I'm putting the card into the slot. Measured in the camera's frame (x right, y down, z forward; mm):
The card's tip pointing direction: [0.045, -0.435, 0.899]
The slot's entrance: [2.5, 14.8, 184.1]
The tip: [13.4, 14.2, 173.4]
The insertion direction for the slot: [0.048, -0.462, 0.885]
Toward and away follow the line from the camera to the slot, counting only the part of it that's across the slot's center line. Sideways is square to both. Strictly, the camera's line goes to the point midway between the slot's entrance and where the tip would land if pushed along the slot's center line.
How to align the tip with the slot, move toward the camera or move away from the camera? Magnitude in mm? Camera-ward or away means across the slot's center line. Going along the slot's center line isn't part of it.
5.4 mm away
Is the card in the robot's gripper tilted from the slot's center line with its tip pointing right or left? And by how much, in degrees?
0°
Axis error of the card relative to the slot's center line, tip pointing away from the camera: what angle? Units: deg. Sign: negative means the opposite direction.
2
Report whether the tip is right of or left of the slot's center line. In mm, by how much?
11.4 mm right
